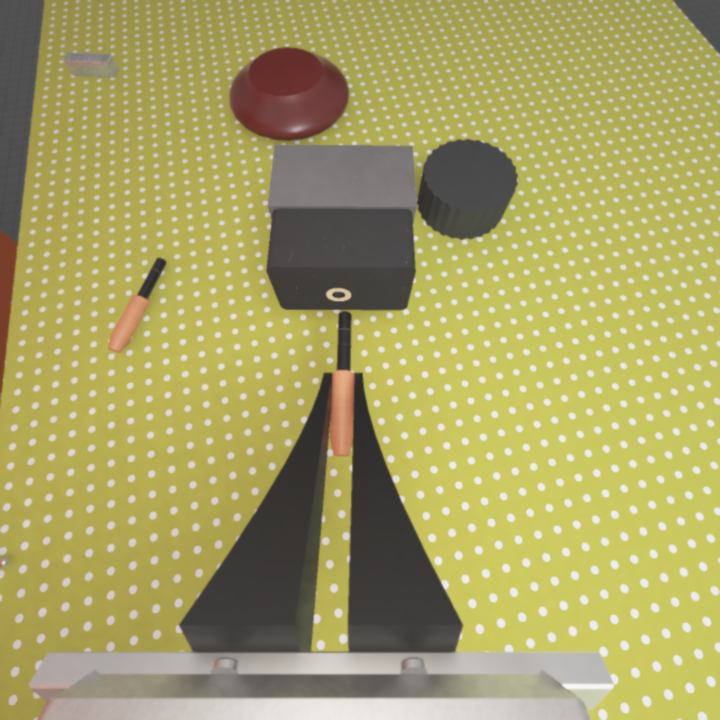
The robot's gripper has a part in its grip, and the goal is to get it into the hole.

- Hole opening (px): (338, 294)
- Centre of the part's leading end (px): (345, 313)
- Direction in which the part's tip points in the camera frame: [0.01, -0.94, 0.35]
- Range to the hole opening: 18.6 cm
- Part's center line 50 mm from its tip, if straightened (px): (343, 418)
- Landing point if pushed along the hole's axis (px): (345, 292)
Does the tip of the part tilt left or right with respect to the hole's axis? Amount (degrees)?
0°
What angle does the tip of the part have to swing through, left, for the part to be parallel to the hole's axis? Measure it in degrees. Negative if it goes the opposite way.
0
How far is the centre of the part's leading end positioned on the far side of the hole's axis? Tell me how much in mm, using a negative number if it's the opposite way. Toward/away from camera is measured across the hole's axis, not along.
-2.9
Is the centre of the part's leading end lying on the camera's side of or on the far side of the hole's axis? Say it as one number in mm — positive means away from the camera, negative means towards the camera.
-2.9
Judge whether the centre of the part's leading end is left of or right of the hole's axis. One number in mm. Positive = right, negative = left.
+3.2
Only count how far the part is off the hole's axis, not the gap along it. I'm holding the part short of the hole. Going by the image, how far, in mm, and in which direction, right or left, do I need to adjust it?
3.2 mm, left
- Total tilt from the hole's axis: 0°
